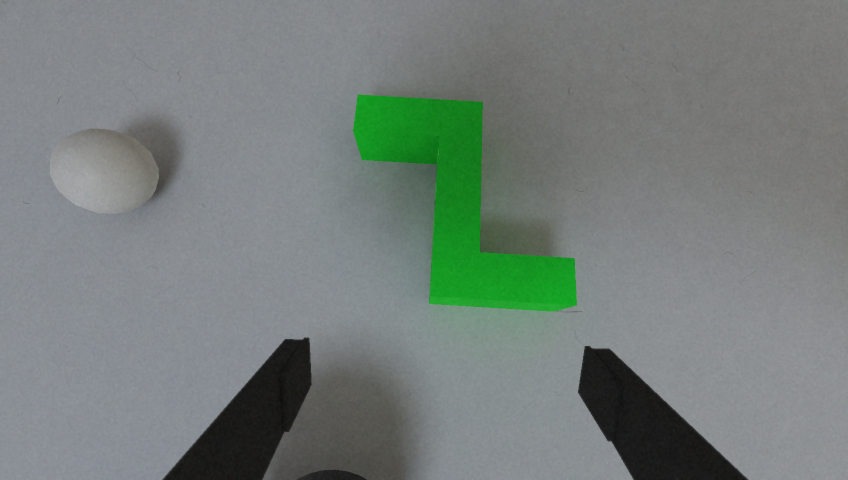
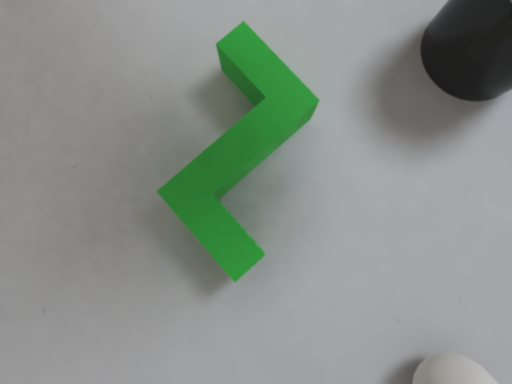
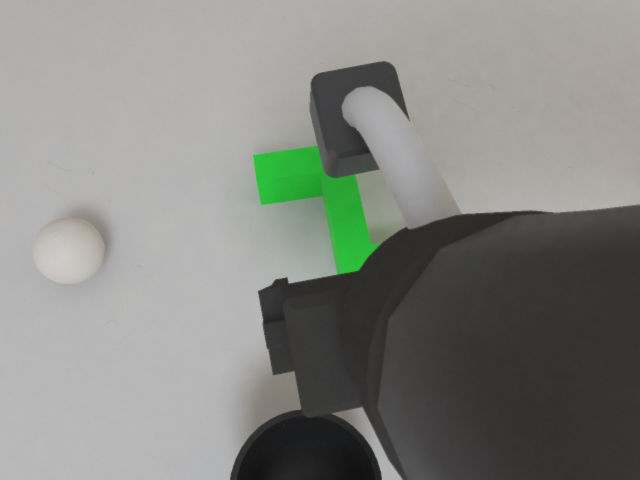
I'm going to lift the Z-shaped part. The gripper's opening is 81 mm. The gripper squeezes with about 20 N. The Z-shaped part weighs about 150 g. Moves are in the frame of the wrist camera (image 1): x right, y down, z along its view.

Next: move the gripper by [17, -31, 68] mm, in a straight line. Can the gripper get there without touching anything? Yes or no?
Yes

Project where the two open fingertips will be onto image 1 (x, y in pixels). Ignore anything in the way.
[389, 250] and [558, 255]

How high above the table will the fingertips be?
45 mm
